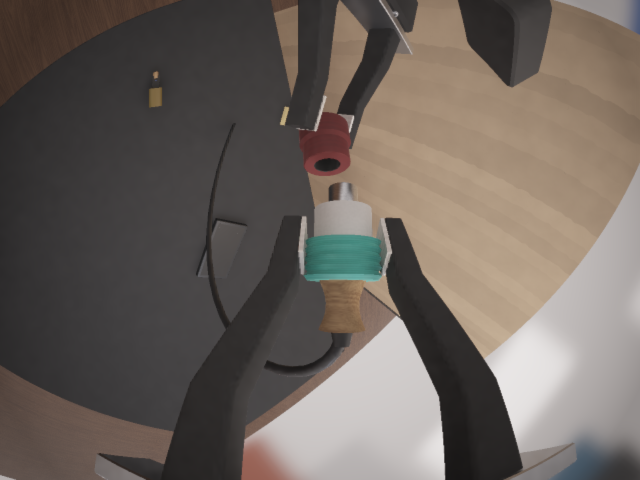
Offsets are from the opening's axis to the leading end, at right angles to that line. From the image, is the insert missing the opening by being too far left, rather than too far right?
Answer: No

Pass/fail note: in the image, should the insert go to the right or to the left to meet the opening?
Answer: To the left

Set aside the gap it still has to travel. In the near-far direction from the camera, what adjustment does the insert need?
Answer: Move it farther from the camera.

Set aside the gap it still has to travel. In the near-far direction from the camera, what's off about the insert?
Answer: It's too near the camera.

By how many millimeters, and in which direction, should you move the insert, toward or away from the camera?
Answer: 13.5 mm away from the camera

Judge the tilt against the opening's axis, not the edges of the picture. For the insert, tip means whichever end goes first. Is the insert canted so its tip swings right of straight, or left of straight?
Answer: Right

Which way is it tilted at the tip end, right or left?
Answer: right

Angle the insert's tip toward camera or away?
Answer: away
